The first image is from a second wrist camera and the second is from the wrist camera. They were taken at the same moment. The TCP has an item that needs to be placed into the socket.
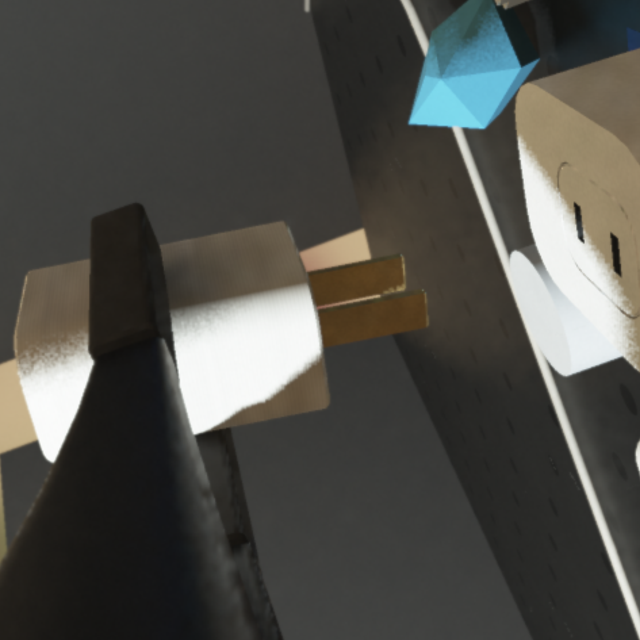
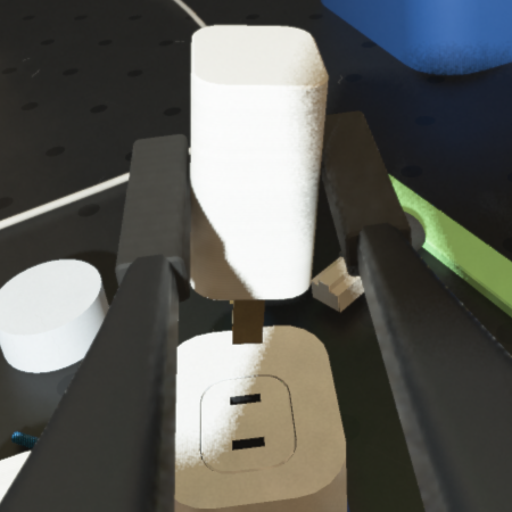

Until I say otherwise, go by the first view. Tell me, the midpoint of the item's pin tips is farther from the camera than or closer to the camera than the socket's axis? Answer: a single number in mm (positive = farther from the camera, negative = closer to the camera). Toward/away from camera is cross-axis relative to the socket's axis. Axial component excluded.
-2.3

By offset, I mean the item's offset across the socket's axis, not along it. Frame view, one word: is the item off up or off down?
up

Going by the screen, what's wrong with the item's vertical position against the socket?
It's high

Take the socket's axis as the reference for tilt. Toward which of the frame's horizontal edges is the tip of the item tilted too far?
Toward the bottom edge

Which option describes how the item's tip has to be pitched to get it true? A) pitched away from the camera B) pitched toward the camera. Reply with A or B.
B

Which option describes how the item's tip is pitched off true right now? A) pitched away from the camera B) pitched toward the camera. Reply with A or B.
A
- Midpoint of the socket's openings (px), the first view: [596, 238]
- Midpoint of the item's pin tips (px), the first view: [415, 288]
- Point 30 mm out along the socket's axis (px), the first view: [422, 291]
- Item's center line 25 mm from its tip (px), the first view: [265, 318]
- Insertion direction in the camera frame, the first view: [0.96, -0.29, -0.03]
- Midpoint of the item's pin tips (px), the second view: [245, 322]
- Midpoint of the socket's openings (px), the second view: [246, 420]
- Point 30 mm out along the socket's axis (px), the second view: [237, 322]
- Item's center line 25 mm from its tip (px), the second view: [249, 225]
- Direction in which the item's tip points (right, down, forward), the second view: [-0.06, 0.91, 0.40]
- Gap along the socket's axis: 31.4 mm
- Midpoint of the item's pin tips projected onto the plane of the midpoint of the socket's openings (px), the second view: [254, 425]
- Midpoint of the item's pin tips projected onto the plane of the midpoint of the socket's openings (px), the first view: [600, 232]

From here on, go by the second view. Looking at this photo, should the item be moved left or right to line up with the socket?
It should be moved left.

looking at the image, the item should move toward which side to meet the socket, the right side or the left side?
the left side

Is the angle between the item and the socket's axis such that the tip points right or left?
Left

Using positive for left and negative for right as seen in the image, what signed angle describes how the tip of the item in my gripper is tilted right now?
6°
